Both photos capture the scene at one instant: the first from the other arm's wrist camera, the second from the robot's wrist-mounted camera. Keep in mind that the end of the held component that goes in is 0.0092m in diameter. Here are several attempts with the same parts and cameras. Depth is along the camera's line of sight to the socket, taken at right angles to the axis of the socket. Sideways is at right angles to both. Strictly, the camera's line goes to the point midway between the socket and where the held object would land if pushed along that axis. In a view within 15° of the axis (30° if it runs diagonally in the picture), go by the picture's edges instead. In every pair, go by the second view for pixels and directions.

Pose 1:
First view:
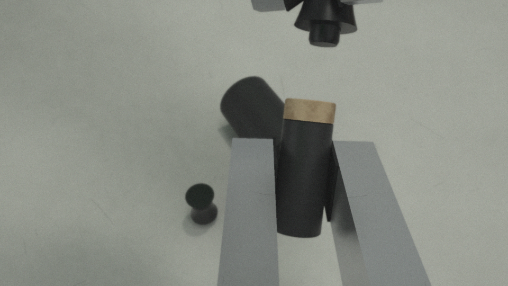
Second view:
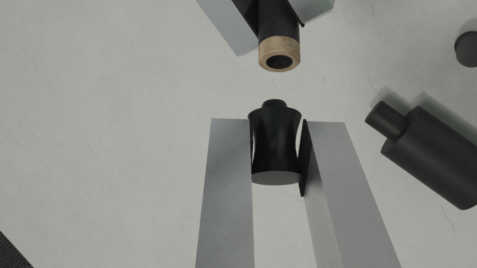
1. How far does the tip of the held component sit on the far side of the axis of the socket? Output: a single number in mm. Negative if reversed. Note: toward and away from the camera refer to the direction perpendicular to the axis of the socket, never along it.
0.0

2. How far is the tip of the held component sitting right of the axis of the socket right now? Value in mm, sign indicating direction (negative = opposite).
-2.1

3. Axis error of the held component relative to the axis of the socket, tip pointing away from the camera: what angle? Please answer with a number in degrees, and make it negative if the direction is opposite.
-1
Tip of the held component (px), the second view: [274, 103]
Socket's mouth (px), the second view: [279, 62]
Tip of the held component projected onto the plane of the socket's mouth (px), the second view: [273, 62]
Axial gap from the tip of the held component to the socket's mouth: 16.9 mm

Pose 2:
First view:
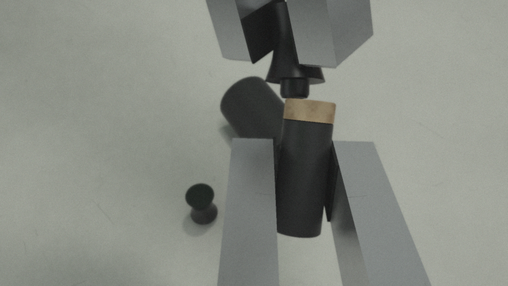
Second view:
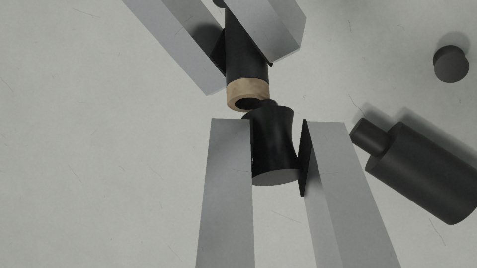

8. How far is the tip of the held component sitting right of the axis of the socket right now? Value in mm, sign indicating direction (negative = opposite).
+5.8
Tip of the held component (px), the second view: [264, 104]
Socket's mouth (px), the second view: [248, 103]
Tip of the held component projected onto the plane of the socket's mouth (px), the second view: [264, 103]
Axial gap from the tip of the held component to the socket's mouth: 0.5 mm

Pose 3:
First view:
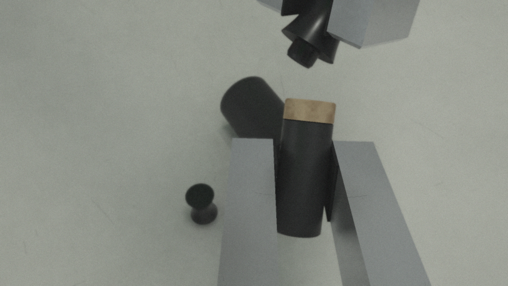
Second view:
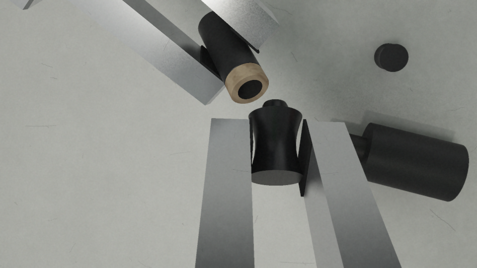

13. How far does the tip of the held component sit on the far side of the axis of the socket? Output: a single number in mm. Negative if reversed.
-0.2

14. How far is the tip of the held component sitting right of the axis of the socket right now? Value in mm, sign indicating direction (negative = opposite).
+5.3

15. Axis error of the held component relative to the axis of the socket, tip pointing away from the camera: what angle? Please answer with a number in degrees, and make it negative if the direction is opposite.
-7
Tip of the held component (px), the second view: [274, 104]
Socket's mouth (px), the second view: [250, 89]
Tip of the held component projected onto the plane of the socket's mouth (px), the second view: [262, 82]
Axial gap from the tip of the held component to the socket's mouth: 11.5 mm

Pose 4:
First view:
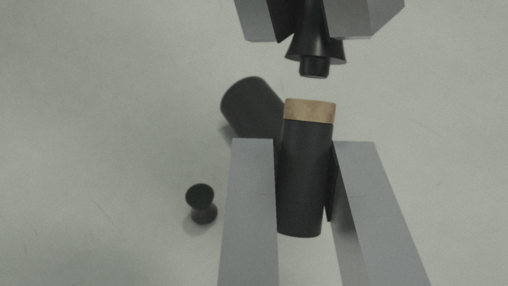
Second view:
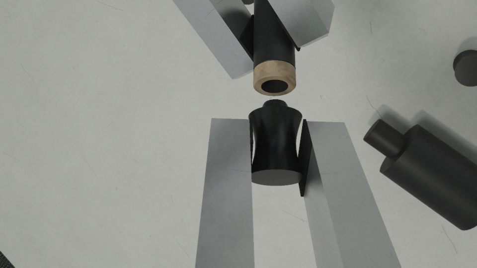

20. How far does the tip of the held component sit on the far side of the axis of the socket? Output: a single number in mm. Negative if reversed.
+0.1

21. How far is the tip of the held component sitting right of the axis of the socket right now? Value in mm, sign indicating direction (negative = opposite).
0.0

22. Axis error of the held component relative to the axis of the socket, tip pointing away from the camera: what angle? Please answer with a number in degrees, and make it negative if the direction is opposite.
0
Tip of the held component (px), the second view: [274, 104]
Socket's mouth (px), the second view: [274, 86]
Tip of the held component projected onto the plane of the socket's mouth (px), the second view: [274, 86]
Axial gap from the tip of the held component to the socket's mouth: 7.2 mm

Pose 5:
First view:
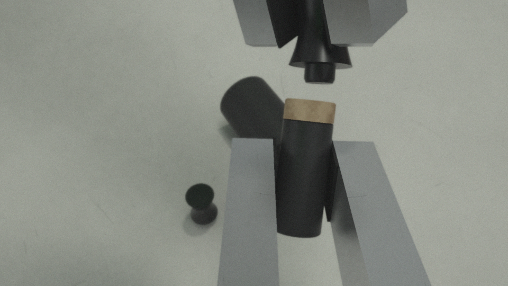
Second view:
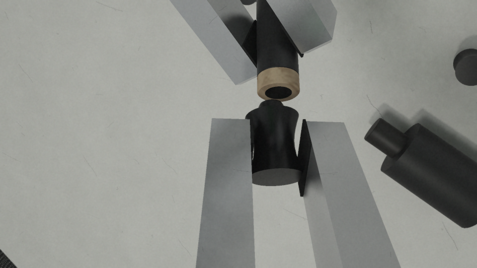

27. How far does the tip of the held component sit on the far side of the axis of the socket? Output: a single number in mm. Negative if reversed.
-1.4

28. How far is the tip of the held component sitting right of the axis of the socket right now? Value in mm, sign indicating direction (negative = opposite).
-2.8

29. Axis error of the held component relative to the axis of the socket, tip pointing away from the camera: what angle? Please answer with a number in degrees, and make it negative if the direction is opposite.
+1
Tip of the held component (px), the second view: [270, 104]
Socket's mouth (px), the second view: [278, 92]
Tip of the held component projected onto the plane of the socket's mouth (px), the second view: [270, 91]
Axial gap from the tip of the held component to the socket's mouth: 5.3 mm
